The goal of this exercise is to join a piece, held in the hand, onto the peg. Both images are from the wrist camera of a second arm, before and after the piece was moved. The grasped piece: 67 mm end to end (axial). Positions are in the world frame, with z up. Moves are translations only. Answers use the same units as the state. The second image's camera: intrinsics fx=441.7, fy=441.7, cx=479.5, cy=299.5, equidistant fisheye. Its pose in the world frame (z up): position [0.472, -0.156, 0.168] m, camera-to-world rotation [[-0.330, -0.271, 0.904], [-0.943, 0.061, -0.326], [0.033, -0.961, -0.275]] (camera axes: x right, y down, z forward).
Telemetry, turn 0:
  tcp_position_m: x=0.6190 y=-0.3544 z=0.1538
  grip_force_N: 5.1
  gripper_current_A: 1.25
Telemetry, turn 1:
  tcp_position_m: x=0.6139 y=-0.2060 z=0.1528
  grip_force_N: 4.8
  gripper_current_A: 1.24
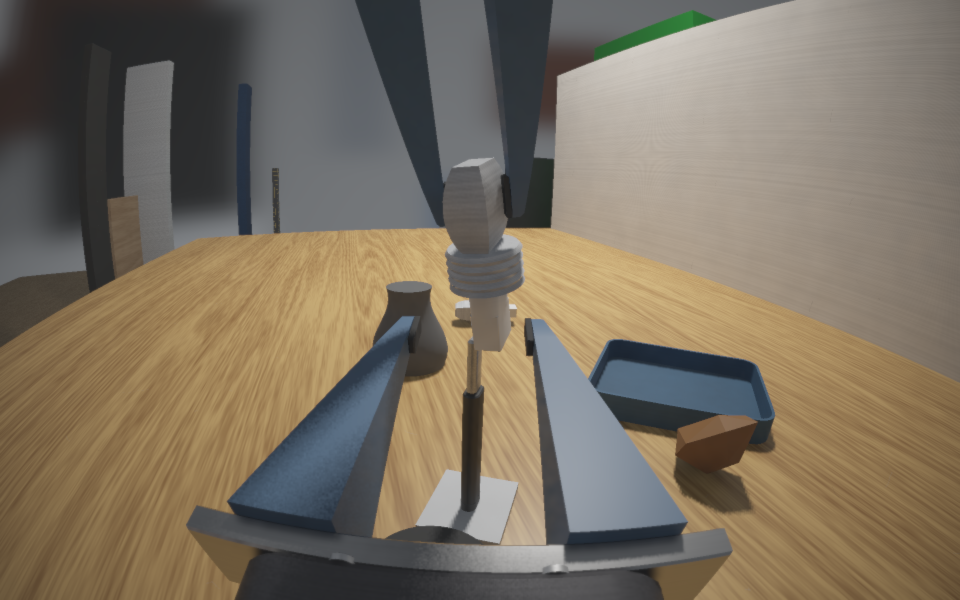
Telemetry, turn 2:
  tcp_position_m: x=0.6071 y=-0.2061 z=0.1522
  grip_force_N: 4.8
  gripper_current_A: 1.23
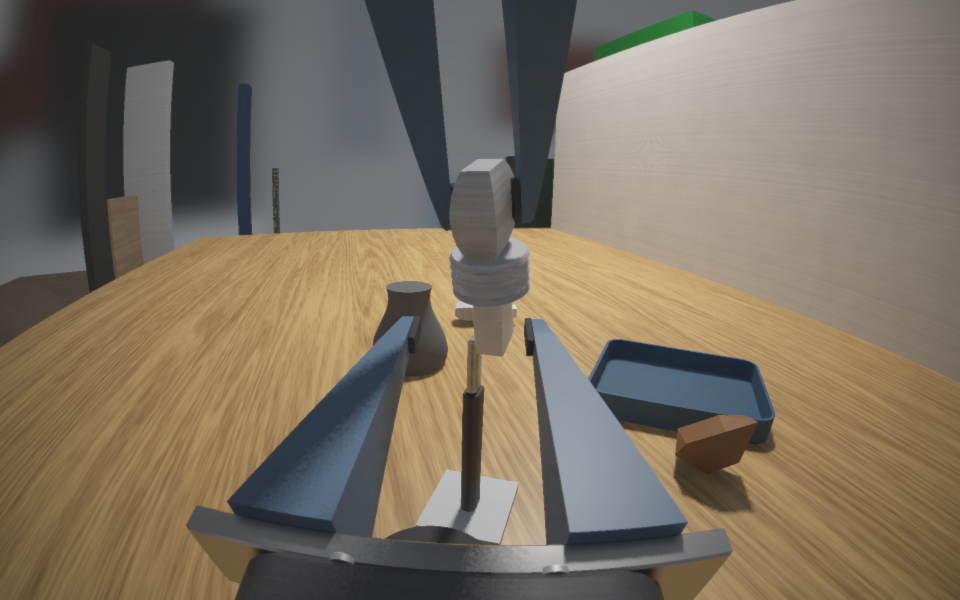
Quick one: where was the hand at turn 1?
x=0.6139 y=-0.2060 z=0.1528
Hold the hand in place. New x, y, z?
x=0.6071 y=-0.2061 z=0.1522
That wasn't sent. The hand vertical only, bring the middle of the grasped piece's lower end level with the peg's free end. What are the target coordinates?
x=0.6071 y=-0.2061 z=0.1492
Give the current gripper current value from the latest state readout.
1.23 A
